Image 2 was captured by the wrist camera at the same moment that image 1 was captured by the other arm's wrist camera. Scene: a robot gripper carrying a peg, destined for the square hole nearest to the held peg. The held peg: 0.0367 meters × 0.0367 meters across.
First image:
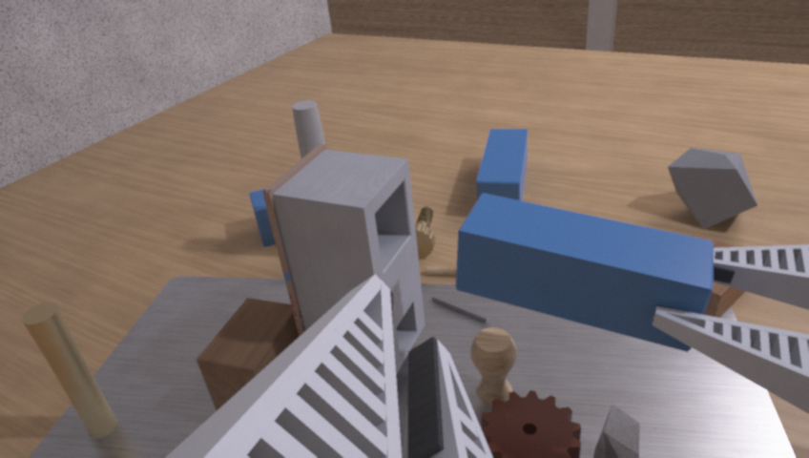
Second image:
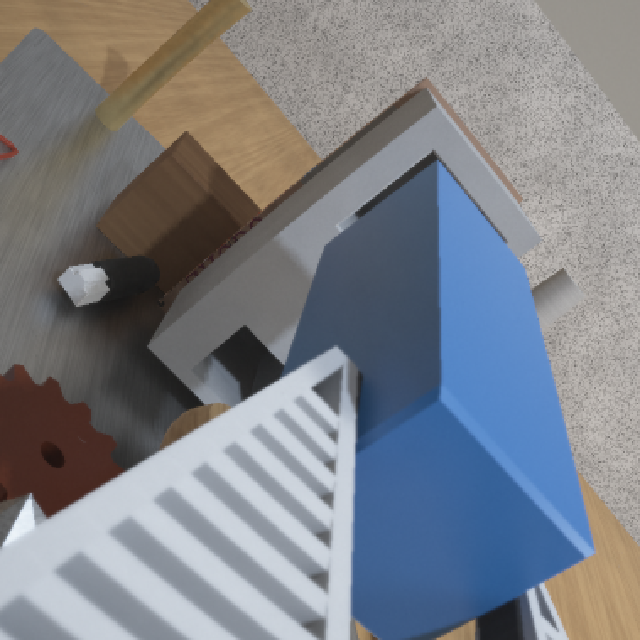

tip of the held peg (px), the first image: [468, 240]
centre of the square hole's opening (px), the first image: [394, 225]
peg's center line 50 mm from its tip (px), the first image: [566, 263]
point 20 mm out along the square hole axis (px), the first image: [427, 231]
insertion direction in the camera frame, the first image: [-0.91, -0.15, 0.38]
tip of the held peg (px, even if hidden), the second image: [425, 254]
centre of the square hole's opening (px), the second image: [422, 233]
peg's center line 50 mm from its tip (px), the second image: [423, 344]
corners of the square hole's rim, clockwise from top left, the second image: [338, 226], [432, 151], [505, 241], [413, 311]
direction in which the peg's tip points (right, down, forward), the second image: [0.00, -0.45, 0.89]
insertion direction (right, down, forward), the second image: [-0.07, -0.40, 0.91]
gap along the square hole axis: 45.4 mm
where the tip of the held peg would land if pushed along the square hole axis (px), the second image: [416, 209]
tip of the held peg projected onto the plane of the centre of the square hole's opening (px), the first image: [388, 227]
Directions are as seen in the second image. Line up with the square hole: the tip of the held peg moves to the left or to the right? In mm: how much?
right, 0.4 mm
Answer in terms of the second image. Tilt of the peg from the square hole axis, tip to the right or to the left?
right
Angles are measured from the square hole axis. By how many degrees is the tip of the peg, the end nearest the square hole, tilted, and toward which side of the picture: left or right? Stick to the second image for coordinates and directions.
4° to the right
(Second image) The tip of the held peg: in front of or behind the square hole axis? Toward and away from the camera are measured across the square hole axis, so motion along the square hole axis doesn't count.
in front
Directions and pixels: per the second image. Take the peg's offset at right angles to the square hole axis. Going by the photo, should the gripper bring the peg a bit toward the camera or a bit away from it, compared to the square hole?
A bit away from the camera, 8.0 mm.
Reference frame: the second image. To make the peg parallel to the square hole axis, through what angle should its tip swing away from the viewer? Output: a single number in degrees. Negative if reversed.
3
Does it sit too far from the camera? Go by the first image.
No.
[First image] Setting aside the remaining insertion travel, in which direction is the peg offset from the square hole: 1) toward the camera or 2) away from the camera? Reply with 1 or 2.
1
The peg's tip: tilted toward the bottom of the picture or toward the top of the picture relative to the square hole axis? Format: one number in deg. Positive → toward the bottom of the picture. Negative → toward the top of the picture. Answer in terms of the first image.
-4
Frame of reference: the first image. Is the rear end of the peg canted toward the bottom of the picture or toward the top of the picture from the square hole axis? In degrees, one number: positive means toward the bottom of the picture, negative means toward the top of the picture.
4
